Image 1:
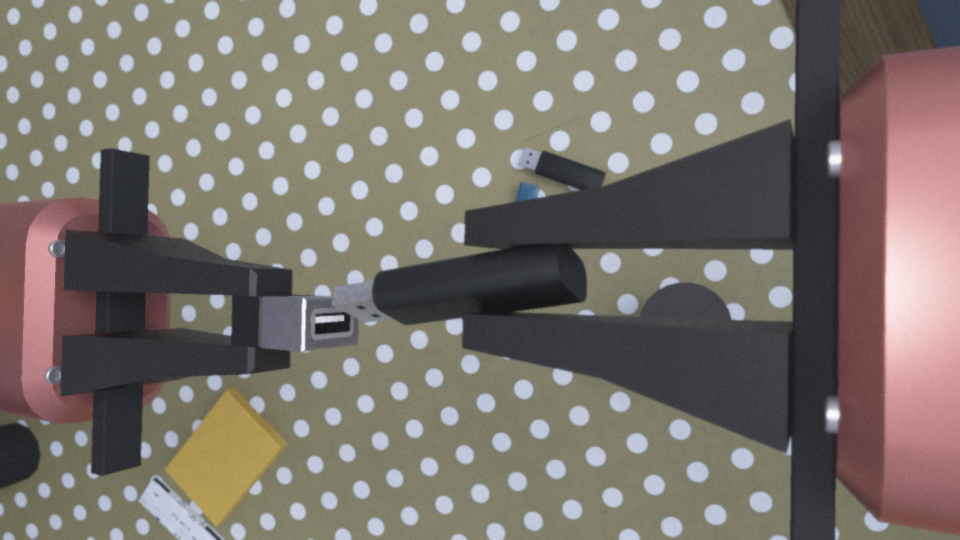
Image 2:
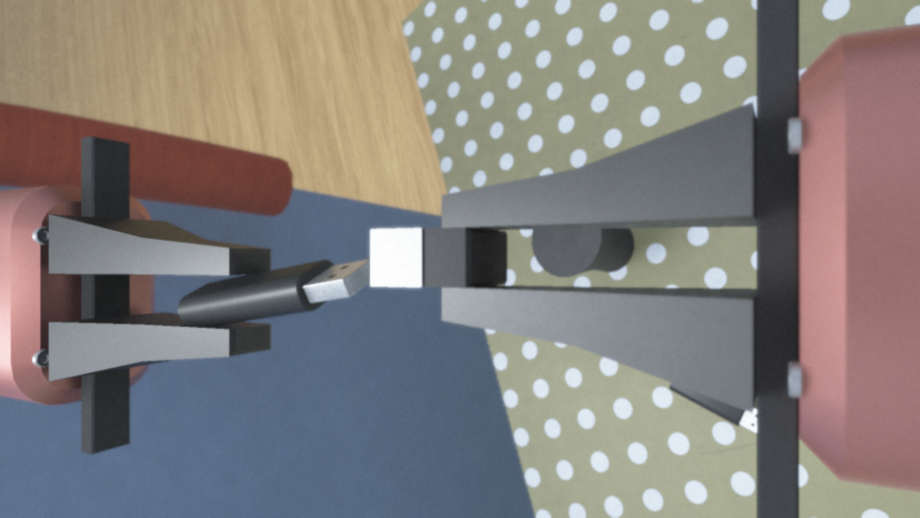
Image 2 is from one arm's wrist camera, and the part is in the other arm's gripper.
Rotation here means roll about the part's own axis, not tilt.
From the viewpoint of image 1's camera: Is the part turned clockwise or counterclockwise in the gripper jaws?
clockwise
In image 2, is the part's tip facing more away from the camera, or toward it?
toward
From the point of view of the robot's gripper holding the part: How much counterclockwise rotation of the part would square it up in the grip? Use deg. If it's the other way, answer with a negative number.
22
